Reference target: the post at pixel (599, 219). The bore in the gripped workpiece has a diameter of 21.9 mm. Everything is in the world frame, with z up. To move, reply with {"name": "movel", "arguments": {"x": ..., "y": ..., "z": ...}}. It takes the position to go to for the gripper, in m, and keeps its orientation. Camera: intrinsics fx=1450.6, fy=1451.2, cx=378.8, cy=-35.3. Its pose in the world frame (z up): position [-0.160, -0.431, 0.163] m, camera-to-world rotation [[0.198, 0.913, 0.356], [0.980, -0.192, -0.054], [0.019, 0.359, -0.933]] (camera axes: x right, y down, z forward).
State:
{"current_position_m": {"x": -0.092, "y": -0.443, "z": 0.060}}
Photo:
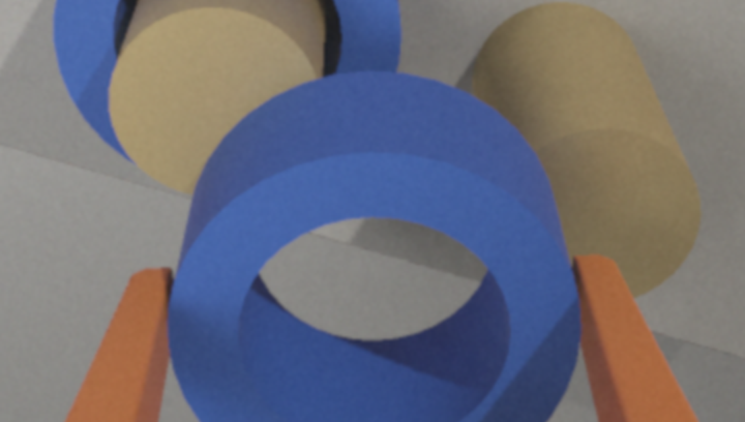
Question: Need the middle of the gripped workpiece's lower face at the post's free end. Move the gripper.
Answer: {"name": "movel", "arguments": {"x": -0.089, "y": -0.423, "z": 0.060}}
